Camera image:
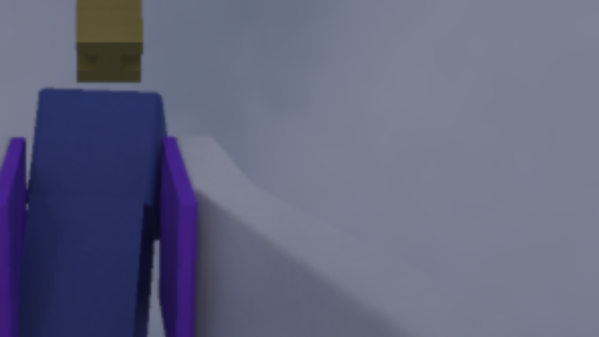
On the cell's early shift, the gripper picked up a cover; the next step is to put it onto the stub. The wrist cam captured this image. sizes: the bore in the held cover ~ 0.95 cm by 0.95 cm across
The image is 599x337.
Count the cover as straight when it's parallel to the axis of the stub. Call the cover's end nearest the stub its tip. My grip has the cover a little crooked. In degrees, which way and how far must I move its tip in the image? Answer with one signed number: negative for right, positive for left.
6°

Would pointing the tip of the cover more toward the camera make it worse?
Yes

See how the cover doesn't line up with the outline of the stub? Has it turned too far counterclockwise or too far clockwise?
counterclockwise

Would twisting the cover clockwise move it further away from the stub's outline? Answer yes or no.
No

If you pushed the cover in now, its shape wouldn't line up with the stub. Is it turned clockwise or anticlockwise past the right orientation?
It's turned anticlockwise past it.

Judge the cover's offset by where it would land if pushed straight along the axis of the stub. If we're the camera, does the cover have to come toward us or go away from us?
away from us

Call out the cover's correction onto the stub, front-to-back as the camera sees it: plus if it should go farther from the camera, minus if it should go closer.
+1.2 mm

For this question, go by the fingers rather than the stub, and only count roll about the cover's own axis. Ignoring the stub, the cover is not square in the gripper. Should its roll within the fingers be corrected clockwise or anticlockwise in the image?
Clockwise
